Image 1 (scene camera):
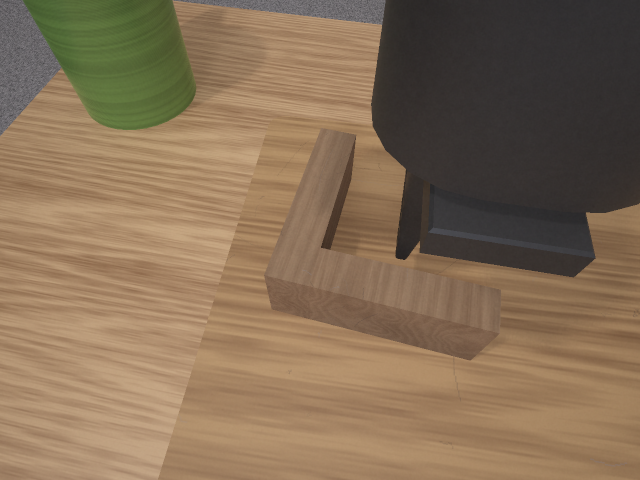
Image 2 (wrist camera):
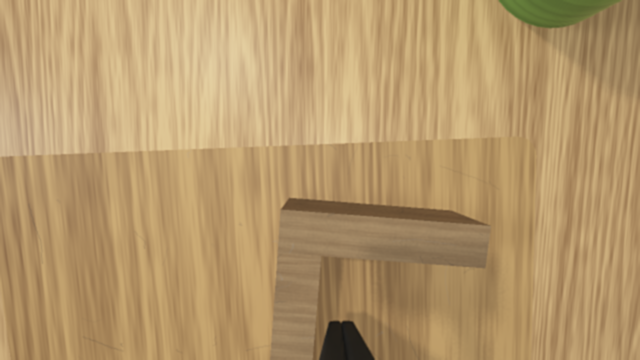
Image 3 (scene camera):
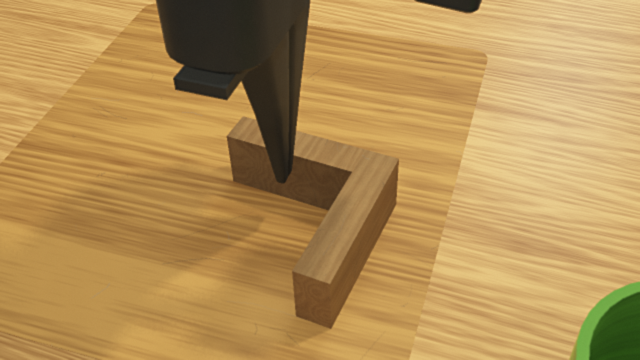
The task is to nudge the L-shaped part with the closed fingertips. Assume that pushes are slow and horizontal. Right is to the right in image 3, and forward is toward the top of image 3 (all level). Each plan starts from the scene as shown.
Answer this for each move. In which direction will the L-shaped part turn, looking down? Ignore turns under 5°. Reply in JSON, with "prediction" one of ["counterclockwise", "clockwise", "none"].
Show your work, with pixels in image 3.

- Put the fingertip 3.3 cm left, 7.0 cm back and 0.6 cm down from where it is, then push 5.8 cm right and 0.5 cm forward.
Center of mass: (324, 201)
Path: (203, 299) to (336, 287)
Looking along the push, its line passes 5.8 cm right of the center of mass.
Pushing on the right turns it counterclockwise.
Answer: {"prediction": "counterclockwise"}

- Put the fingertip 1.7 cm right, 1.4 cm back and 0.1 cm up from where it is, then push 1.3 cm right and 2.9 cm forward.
Center of mass: (324, 201)
Path: (319, 194) to (345, 154)
Looking along the push, its line passes 0.1 cm right of the center of mass.
That leaves almost no lever to turn it.
Answer: {"prediction": "none"}
